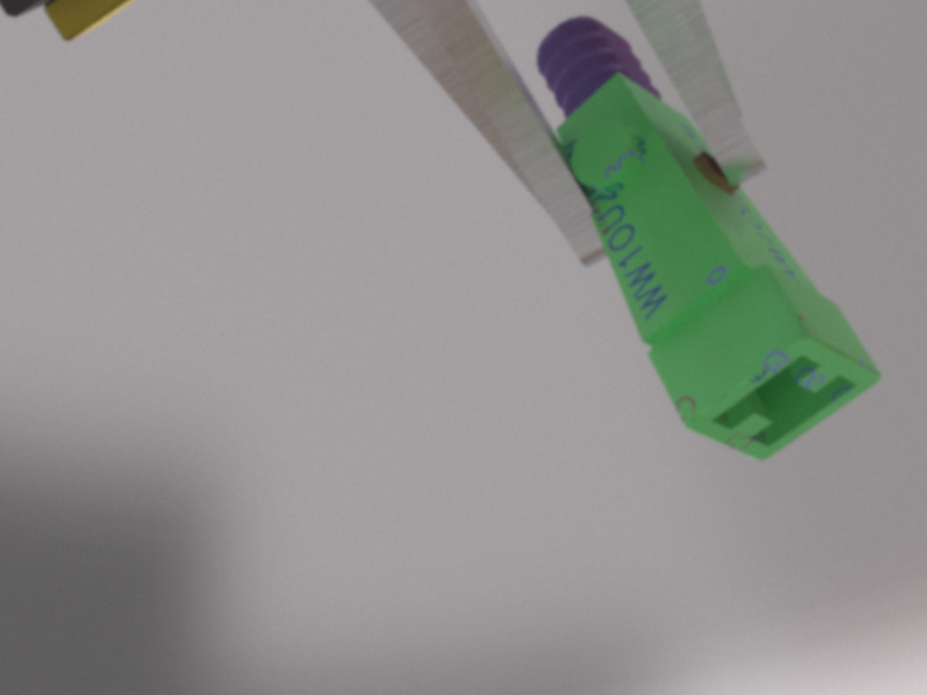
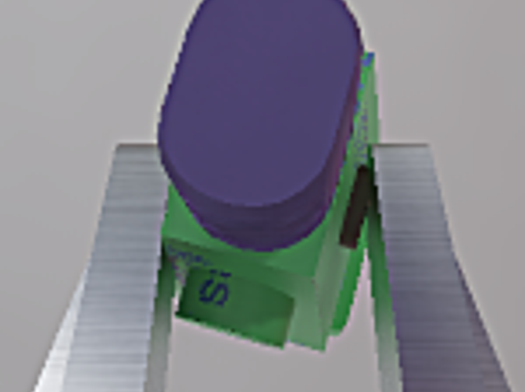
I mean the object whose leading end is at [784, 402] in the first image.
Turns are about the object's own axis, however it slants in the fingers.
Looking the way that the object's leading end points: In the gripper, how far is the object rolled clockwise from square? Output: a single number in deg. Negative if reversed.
16

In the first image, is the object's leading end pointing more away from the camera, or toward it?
toward

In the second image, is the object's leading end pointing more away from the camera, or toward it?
away
